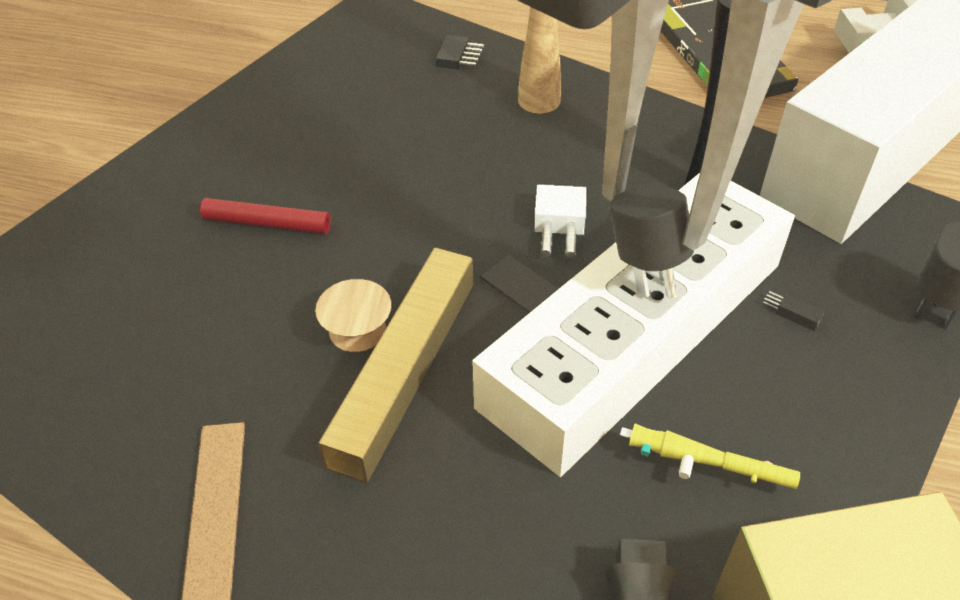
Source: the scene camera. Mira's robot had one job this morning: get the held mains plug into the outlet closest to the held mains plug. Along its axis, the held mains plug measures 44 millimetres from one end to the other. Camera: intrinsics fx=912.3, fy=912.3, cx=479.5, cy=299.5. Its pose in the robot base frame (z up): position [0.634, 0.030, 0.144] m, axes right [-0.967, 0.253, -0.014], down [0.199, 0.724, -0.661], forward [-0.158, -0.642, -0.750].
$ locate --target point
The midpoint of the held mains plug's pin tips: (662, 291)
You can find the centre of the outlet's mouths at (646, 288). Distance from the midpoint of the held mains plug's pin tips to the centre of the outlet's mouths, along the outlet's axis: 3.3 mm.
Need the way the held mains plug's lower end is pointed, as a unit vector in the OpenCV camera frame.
[0.24, 0.84, 0.48]

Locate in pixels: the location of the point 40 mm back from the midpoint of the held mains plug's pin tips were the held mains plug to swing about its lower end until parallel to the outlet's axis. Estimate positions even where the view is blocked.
(676, 223)

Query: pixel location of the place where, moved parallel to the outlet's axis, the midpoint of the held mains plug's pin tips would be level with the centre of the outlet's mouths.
(661, 297)

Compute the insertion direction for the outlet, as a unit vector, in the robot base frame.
[0.00, 0.00, -1.00]

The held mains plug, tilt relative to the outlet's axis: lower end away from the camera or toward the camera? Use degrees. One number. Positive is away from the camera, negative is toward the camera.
-15

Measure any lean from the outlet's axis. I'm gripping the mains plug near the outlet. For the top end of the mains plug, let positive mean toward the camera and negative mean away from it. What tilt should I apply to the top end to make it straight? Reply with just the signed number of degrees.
15

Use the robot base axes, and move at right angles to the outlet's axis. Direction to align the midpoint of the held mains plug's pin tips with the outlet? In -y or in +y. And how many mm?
-y, 6.5 mm

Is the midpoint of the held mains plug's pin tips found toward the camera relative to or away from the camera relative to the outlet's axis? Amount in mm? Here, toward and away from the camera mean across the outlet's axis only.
Toward, 3.4 mm

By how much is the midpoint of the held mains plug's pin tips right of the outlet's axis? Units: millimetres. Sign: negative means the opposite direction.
7.1

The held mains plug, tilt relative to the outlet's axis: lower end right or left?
Right

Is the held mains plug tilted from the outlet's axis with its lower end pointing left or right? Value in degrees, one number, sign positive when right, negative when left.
18

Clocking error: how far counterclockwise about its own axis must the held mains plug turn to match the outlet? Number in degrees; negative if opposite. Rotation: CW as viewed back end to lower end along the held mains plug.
12

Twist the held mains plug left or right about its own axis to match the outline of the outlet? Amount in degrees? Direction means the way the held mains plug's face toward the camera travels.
Right, 12°
